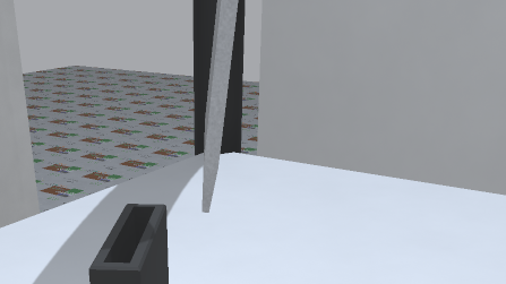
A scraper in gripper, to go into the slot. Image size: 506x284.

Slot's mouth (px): (132, 231)
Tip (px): (206, 187)
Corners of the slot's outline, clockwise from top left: (133, 206), (155, 206), (130, 262), (103, 262)
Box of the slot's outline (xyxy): [103, 206, 155, 262]
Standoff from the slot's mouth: 0.0053 m
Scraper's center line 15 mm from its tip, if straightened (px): (205, 95)
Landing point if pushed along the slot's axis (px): (206, 216)
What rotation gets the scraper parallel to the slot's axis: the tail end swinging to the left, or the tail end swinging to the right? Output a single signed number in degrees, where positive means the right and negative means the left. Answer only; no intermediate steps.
-6
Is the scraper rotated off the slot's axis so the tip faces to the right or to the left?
Left
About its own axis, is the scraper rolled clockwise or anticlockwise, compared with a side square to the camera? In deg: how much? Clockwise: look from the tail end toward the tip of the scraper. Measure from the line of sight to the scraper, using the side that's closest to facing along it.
2° anticlockwise
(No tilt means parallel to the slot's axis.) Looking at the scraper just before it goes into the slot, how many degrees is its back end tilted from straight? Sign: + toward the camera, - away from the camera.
+6°
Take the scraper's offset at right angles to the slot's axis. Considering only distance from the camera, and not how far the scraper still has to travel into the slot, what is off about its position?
It is too far from the camera
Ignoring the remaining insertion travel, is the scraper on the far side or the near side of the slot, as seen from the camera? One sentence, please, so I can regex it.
It is on the far side.
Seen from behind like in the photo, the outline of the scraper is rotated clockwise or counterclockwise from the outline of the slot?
counterclockwise
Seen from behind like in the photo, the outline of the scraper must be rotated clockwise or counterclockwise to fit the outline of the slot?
clockwise
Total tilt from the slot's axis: 8°
